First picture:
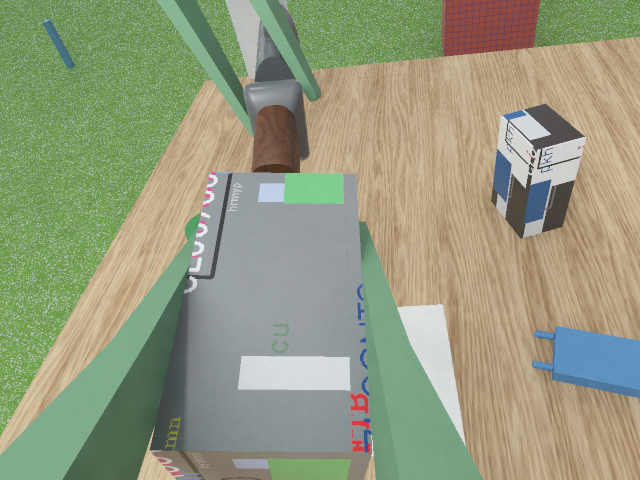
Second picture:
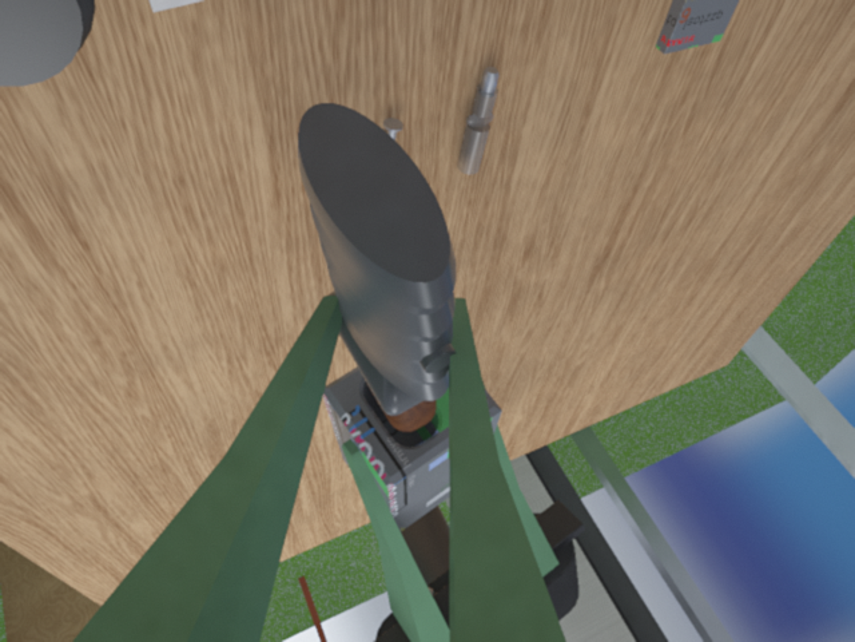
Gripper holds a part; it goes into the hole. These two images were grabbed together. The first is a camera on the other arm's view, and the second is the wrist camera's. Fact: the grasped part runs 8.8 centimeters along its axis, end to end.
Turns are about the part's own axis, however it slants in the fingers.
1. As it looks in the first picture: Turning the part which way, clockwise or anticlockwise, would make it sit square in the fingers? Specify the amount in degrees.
anticlockwise, 32.0 deg
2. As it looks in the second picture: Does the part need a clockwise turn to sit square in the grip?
yes
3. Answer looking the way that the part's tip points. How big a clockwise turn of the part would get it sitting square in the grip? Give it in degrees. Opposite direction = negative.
+32.0
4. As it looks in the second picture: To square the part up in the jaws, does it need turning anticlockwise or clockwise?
clockwise
